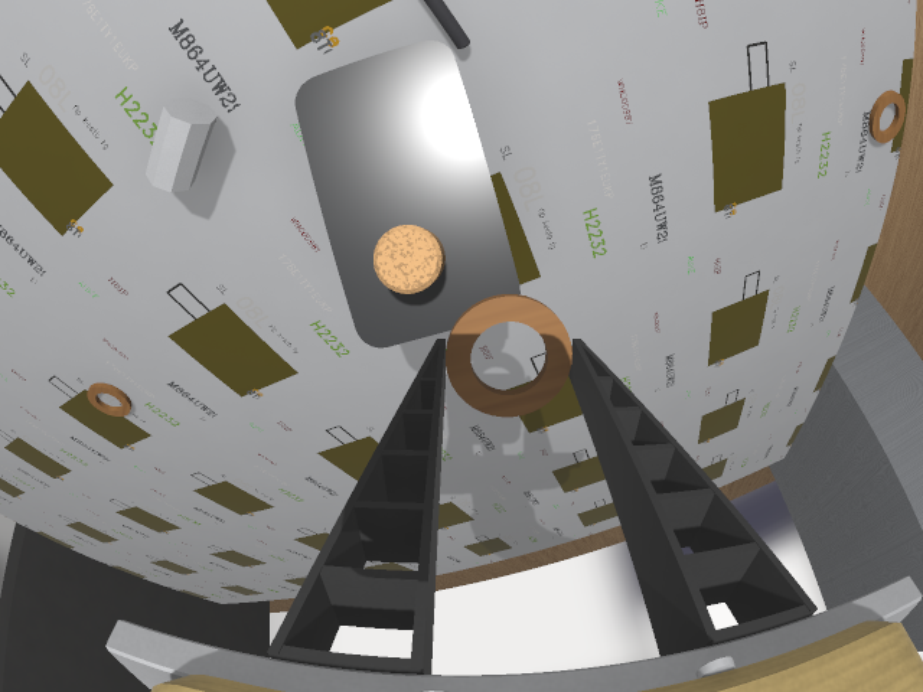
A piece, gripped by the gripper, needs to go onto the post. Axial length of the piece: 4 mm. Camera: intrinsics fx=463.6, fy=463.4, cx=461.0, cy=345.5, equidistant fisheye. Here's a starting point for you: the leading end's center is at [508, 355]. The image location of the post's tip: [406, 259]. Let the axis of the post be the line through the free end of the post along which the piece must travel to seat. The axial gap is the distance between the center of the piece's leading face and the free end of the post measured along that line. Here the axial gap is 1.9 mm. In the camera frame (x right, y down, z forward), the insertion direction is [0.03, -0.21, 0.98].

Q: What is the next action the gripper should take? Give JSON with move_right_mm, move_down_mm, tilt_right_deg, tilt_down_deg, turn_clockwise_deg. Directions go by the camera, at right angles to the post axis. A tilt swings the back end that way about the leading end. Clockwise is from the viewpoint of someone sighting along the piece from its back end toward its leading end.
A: {"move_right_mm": -30.7, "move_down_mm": -28.7, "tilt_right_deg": -2, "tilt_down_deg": -5, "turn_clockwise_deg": 0}

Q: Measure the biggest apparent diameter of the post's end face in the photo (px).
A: 60 px

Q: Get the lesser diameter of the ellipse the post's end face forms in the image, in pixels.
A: 59 px

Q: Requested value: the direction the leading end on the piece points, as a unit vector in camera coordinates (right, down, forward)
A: [0.00, -0.30, 0.95]

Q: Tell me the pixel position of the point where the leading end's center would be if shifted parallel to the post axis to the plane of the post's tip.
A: [507, 353]

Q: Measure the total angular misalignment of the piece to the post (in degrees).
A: 5°
